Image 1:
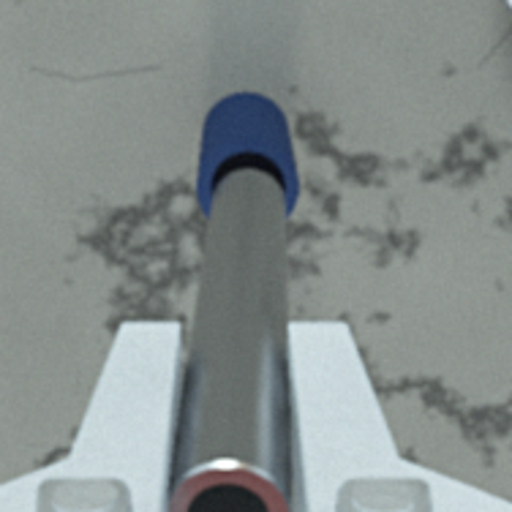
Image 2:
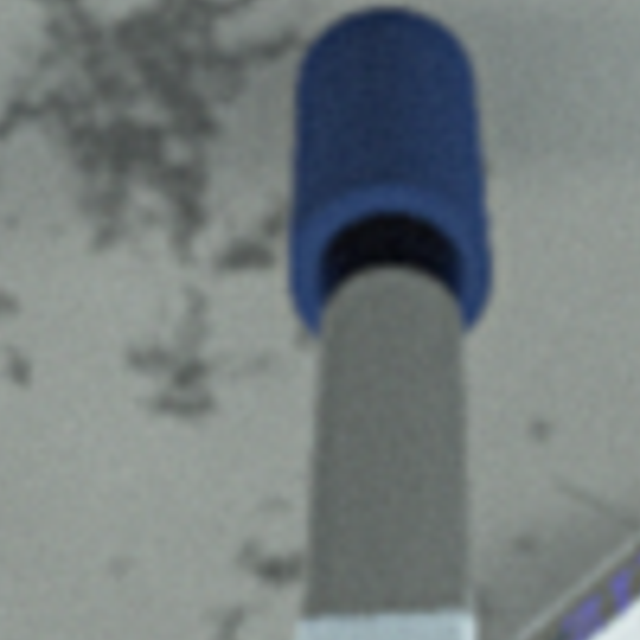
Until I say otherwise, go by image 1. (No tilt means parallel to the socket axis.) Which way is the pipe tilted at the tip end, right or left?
Right
